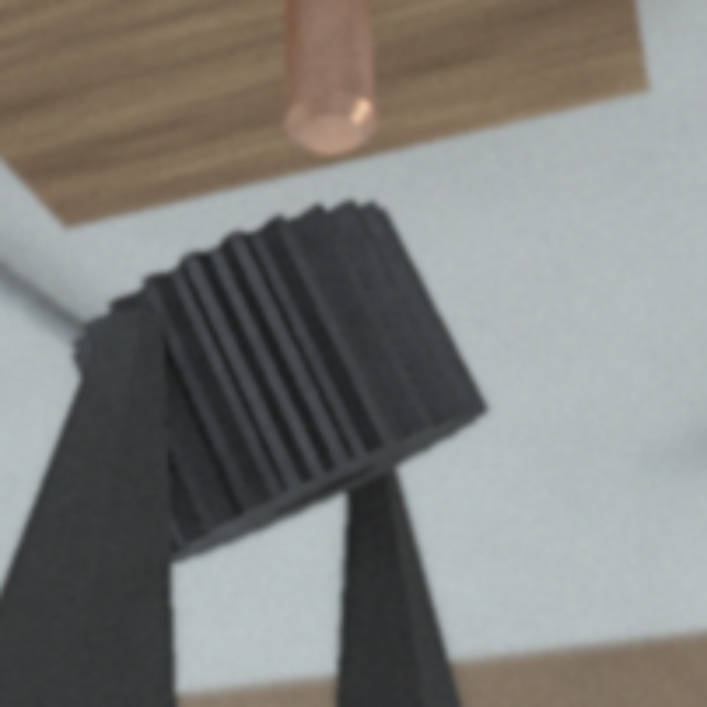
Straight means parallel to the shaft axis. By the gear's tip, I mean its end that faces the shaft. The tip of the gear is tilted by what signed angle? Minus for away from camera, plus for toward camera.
+16°

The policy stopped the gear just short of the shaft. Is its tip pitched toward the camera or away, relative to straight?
Its tip is pitched toward the camera.

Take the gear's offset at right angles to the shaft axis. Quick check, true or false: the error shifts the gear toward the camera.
True

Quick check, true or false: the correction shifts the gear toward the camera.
False

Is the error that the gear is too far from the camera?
No

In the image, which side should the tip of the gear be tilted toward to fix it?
Right

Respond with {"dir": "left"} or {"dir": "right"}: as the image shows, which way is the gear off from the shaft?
{"dir": "left"}

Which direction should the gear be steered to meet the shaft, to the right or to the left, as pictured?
It should be steered to the right.
